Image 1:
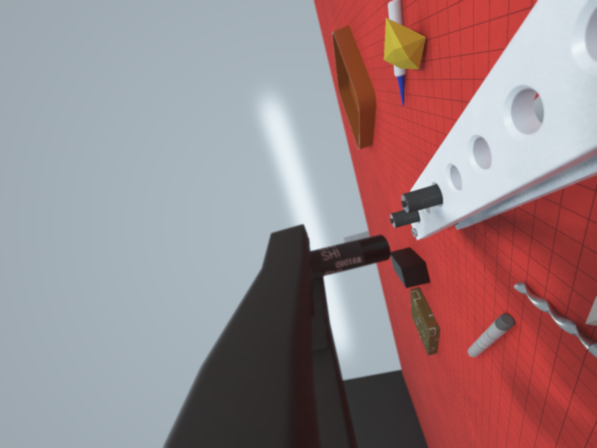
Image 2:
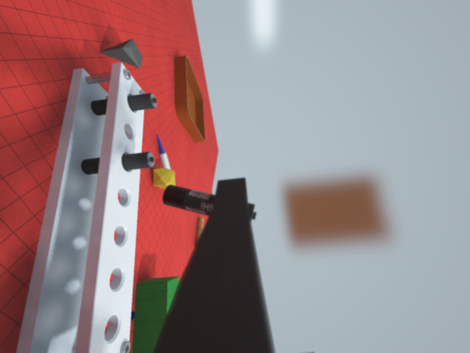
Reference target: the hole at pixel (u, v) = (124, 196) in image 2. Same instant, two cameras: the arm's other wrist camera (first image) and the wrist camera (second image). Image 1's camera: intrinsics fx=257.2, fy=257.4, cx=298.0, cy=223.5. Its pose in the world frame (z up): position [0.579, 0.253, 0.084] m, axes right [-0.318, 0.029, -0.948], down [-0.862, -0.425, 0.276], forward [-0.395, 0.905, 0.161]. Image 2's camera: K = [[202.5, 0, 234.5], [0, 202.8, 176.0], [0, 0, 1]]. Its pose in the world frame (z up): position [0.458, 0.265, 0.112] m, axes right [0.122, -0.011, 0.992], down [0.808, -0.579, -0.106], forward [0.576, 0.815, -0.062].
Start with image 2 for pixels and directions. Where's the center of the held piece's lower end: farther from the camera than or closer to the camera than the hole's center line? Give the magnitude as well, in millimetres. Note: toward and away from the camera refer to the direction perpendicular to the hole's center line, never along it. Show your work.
Image 2: tip at (167, 194), hole at (124, 196)
Image 1: tip at (384, 247), hole at (453, 178)
Let g be the gap along the axis, d the offset away from image 2's camera, and s the offset downward in image 2
s ≈ 1.3 mm
In image 2 it looks 18.9 mm out along the axis: 0.84 g + 0.54 d = 18.9
In image 1 it looks 18.3 mm across the axis (down is positive): -0.88 d - 0.48 s = 18.3
Solving: g = 36.3 mm, d = -21.5 mm
Answer: 21.5 mm closer

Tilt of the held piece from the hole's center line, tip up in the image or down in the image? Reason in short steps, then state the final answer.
Tip at (167, 194)
30 mm back along its center line: (224, 208)
If it were straight, that would be at (226, 188)
The difference has a component of 19.5 px down in the image
At about 2.07 px/mm, that's 19.5 / 2.07 = 9.4 mm
Its tail end leans asin(9.4 / 30) = 18° that way, so its tip points up in the image
Answer: Up

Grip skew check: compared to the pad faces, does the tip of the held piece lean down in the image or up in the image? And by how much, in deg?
13° up

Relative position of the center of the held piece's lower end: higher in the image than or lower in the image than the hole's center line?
Lower

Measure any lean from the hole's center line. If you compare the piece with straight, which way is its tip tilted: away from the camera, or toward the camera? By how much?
Away from the camera, 5 degrees
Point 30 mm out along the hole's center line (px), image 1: (381, 199)
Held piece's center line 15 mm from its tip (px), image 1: (348, 255)
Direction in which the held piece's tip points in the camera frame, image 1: [0.97, -0.21, 0.16]
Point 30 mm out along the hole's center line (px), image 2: (171, 191)
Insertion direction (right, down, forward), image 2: [-0.99, 0.11, 0.06]
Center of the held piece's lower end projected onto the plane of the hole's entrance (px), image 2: (99, 201)
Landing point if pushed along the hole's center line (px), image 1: (480, 221)

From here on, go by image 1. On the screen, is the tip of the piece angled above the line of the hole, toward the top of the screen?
No

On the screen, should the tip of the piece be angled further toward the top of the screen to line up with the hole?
Yes

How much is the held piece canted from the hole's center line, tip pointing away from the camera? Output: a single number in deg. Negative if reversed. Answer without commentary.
19
